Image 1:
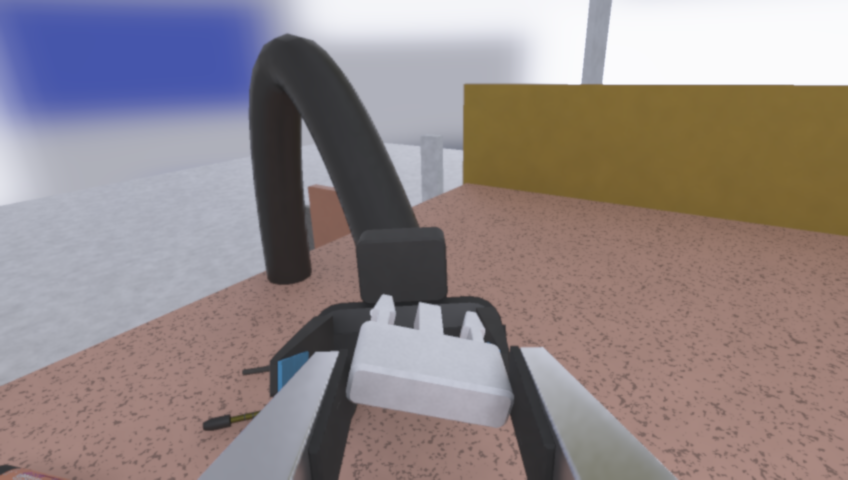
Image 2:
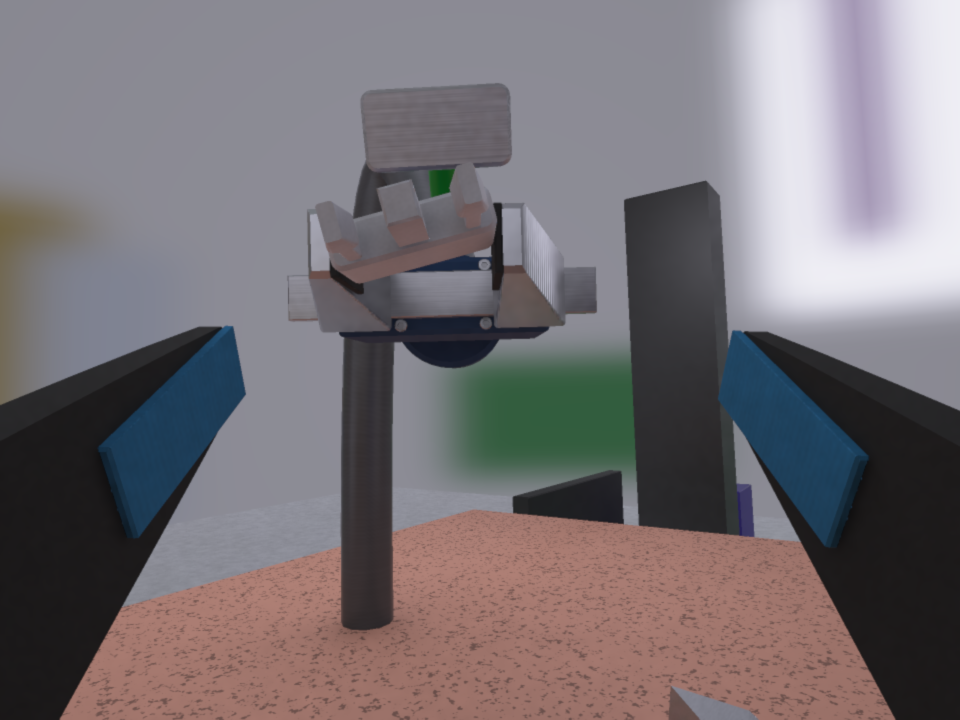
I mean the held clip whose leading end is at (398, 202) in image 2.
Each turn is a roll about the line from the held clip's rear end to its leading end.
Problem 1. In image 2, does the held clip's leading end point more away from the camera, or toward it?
Toward

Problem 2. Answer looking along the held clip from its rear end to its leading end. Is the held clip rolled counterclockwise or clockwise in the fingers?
Clockwise
